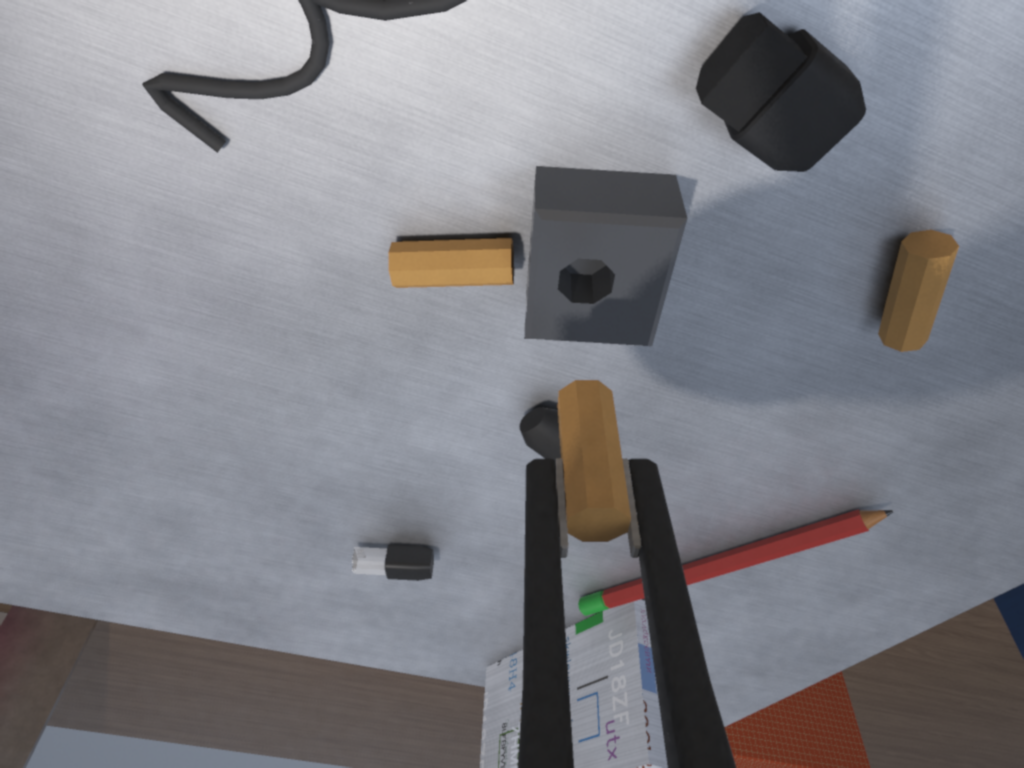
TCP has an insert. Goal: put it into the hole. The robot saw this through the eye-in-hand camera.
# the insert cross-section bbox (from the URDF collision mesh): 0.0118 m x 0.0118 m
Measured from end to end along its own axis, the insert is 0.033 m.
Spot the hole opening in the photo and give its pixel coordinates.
(586, 281)
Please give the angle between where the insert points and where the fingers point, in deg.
0 degrees
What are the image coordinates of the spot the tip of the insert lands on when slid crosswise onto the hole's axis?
(591, 372)
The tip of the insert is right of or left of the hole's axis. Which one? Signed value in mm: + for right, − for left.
-1.8
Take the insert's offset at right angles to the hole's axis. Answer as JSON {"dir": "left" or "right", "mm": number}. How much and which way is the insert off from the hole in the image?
{"dir": "left", "mm": 1.8}
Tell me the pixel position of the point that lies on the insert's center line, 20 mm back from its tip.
(592, 471)
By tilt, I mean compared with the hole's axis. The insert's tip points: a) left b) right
a
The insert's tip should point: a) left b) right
b
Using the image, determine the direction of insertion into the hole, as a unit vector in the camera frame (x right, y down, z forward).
[0.04, -0.72, 0.69]
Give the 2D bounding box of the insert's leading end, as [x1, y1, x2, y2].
[557, 379, 611, 415]
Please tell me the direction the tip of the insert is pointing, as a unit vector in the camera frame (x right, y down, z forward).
[0.00, -0.72, 0.70]
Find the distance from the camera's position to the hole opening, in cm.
16.4 cm
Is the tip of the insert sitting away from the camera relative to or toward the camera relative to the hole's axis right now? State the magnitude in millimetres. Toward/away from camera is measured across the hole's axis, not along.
away, 7.9 mm
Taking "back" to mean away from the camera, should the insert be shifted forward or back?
forward
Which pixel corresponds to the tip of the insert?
(584, 398)
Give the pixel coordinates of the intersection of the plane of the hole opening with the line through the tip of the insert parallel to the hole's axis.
(580, 307)
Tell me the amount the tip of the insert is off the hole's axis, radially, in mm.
8.1 mm
